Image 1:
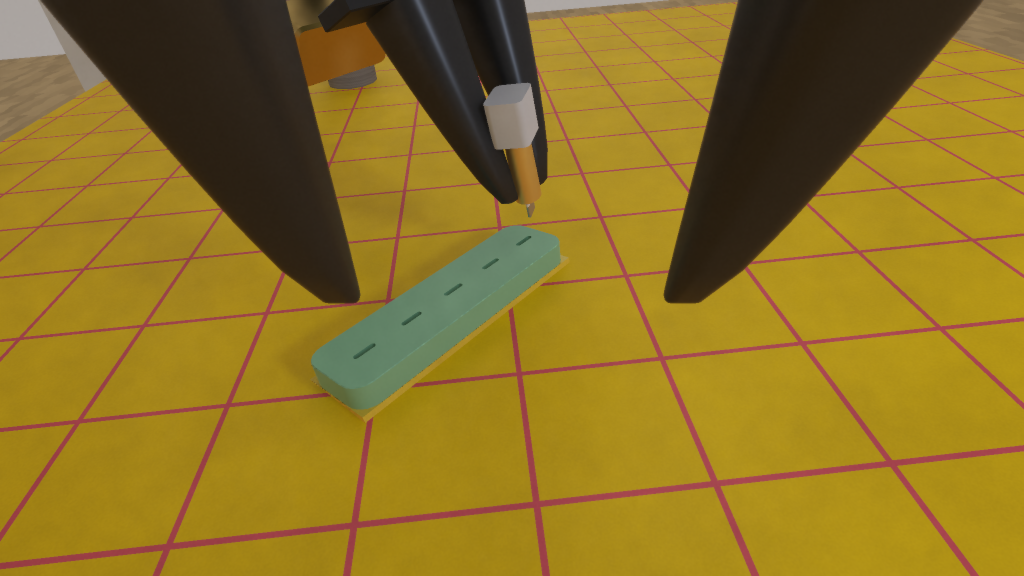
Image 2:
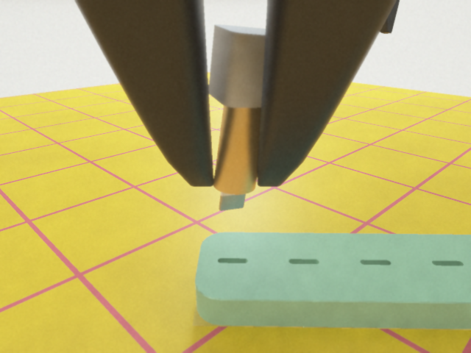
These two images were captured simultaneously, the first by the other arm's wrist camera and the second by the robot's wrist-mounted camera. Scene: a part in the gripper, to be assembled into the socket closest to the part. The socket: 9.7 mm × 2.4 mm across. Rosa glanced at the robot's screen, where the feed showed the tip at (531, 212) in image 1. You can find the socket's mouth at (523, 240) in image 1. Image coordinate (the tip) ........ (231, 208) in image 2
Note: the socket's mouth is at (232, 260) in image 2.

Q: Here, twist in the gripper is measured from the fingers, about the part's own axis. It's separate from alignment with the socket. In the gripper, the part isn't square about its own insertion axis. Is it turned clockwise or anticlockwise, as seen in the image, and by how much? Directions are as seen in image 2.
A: anticlockwise, 24.2°

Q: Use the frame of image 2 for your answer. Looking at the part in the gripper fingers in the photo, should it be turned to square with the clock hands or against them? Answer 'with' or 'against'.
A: with

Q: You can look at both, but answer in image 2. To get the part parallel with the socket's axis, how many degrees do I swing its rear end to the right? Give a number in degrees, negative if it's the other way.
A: -7.2

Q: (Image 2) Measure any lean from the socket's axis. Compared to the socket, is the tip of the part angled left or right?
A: Left.

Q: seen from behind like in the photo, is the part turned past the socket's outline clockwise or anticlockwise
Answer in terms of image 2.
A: anticlockwise

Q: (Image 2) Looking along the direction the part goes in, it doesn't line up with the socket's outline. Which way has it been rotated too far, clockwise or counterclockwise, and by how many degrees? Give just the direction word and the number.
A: counterclockwise 25.3

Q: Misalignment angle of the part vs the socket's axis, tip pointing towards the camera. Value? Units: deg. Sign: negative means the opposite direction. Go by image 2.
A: 0.1

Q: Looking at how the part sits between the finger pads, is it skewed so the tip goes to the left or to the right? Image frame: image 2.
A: left

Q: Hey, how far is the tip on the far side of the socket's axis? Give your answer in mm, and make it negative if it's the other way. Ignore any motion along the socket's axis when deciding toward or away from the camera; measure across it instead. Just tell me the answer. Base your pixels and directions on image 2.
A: 6

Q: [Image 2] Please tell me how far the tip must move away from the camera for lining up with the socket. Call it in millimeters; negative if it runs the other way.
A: -6
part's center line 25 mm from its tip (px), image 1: (521, 161)
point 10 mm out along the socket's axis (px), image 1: (521, 221)
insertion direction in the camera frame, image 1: [0.12, 0.82, 0.56]
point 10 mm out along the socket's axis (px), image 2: (232, 235)
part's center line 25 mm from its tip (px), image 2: (241, 134)
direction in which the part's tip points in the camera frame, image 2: [-0.12, 0.89, 0.45]
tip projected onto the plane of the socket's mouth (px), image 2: (231, 248)
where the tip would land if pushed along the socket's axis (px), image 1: (535, 243)

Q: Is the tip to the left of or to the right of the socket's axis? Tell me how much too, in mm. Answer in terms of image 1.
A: right, 5 mm

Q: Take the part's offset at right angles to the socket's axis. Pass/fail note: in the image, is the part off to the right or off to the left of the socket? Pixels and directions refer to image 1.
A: Off to the right
